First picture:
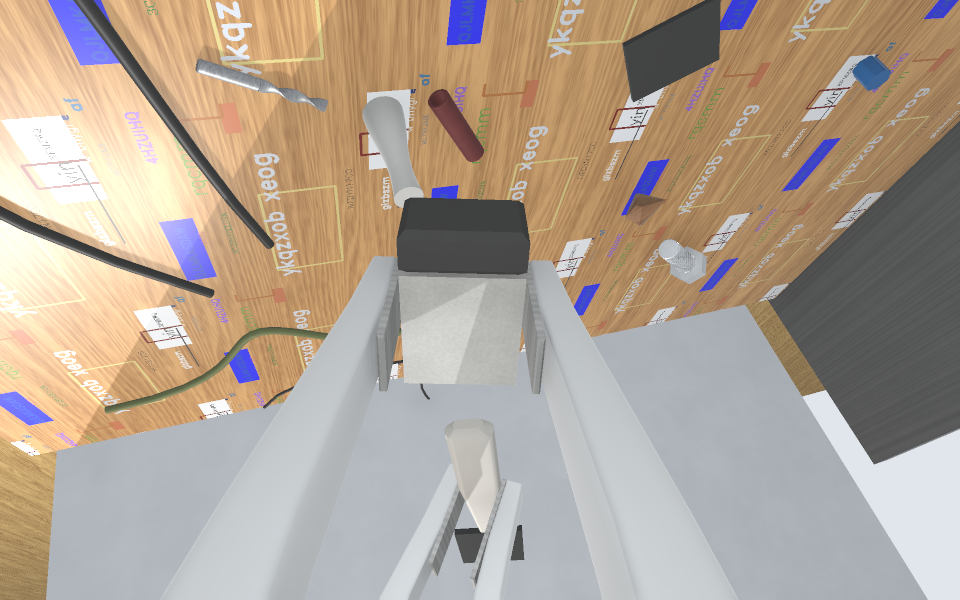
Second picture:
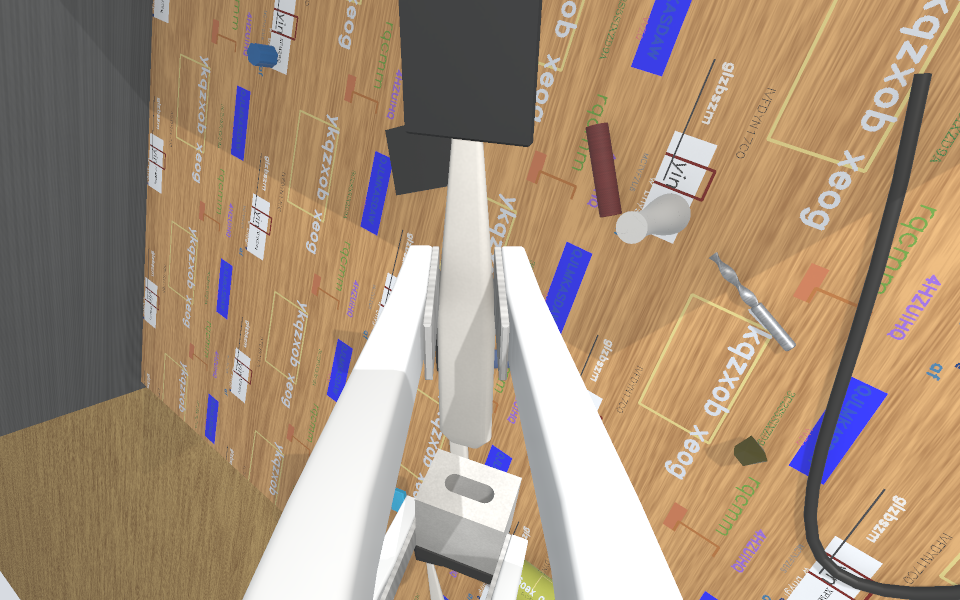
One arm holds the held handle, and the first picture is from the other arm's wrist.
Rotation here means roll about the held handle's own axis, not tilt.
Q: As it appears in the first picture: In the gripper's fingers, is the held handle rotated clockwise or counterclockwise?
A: Counterclockwise

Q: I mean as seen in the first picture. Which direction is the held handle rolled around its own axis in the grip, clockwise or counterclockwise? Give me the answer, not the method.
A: Counterclockwise

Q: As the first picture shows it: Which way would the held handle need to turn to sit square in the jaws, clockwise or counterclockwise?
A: Clockwise
